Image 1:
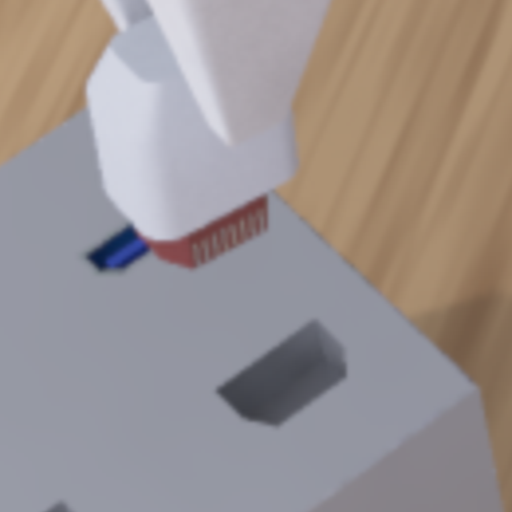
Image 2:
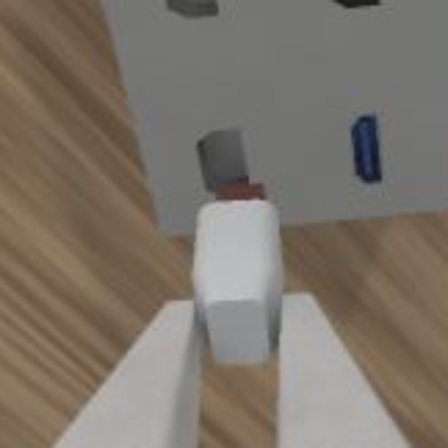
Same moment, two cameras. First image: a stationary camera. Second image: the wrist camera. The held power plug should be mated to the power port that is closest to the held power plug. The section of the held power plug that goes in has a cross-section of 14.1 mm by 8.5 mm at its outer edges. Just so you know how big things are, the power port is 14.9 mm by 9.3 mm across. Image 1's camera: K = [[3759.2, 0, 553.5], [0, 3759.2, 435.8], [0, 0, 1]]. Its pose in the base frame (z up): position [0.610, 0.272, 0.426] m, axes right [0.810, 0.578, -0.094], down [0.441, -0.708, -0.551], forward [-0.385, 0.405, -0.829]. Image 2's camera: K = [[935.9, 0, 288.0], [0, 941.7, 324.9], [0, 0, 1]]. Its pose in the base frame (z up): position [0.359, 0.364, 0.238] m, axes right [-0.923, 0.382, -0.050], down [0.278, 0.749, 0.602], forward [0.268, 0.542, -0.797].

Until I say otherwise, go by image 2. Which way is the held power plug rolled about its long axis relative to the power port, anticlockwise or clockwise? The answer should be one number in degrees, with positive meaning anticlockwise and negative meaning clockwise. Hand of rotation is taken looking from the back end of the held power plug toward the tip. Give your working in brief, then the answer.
Across its tip, its midline runs from (219, 219) to (267, 216)
Matched to the power port, that would run from (219, 220) to (267, 214)
So it's rolled about 4° clockwise
So: -4
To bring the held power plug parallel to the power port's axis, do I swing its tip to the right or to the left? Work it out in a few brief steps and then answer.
Tip at (243, 217)
20 mm back along its center line: (240, 291)
If it were straight, that would be at (232, 281)
The difference has a component of 9.8 px to the right
At about 6.18 px/mm, that's 9.8 / 6.18 = 1.6 mm
Its back end leans asin(1.6 / 20) = 5° that way, so its tip points to the left
So: Right
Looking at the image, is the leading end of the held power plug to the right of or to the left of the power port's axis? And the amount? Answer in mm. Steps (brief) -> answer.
Tip at (243, 217), power port at (223, 164)
Gap along the axis ≈ 24.0 mm
Pushed straight in, it lands at (254, 155)
Its miss has a component of 28.5 px to the right
Scale that way ≈ 5.03 px/mm
Offset = 28.5 / 5.03 = 5.7 mm
So: Right, 5.7 mm
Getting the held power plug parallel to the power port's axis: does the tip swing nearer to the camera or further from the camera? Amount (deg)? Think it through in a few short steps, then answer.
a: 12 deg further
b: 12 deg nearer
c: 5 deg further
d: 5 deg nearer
If it were straight, the held power plug would be seen about 31° from end-on
It's seen about 36° from end-on
Its back end leans 36 - 31 = 5° further from the camera, so its tip points nearer to the camera
So: c
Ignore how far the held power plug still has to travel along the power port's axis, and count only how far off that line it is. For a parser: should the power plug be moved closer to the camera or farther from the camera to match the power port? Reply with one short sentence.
It should be moved farther from the camera.
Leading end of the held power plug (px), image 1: (211, 228)
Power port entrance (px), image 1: (288, 377)
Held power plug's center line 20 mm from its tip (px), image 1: (190, 103)
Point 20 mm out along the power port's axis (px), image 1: (261, 277)
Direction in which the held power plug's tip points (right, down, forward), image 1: [0.04, 0.64, 0.77]
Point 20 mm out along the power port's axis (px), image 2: (211, 216)
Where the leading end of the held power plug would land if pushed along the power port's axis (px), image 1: (245, 351)
